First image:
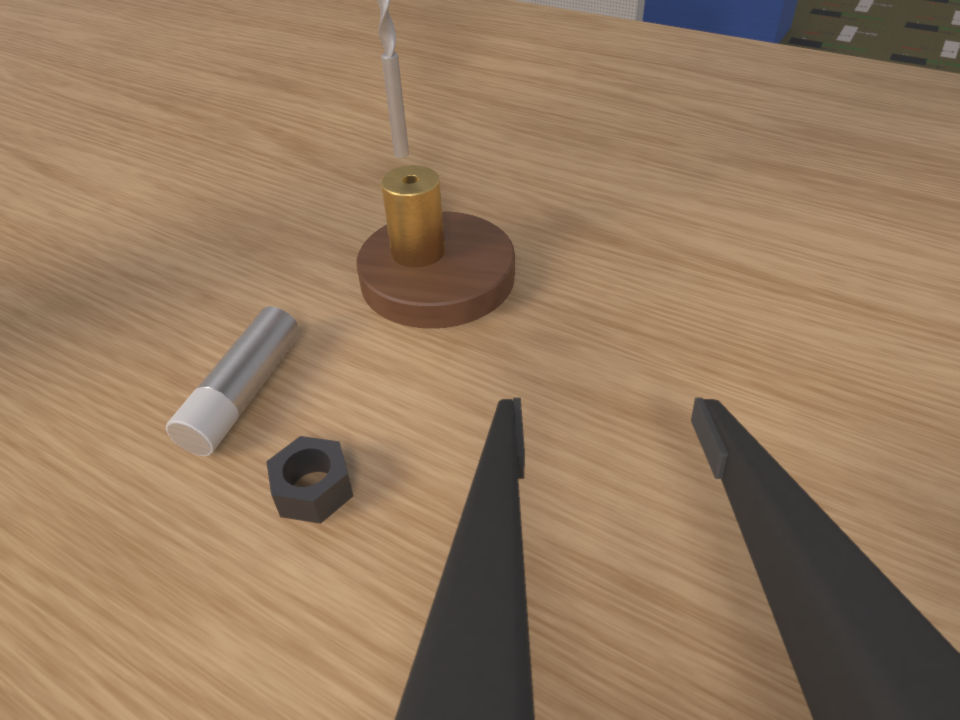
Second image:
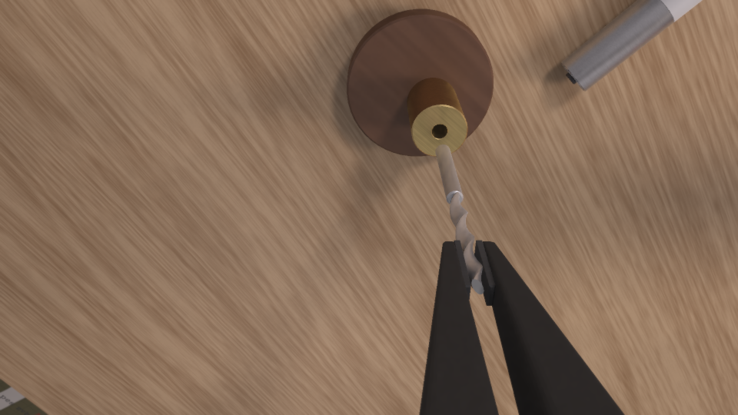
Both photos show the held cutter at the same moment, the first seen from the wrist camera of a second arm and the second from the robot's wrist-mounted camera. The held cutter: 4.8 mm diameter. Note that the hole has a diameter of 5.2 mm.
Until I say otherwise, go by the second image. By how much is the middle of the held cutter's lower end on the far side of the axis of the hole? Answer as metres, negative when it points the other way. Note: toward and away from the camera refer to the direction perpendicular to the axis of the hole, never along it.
0.004
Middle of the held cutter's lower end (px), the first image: (401, 155)
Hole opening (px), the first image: (410, 179)
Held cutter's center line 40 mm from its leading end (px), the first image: (386, 24)
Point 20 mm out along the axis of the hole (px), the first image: (403, 120)
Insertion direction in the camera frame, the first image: [0.03, 0.72, 0.69]
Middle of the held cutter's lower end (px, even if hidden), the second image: (442, 150)
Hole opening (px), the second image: (439, 131)
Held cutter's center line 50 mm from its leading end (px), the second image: (464, 234)
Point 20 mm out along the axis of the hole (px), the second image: (446, 157)
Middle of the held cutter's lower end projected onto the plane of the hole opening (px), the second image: (440, 142)
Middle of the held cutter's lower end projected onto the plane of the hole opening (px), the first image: (403, 174)
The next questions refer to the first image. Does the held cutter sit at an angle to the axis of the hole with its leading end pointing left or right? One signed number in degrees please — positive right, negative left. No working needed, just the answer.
0.0
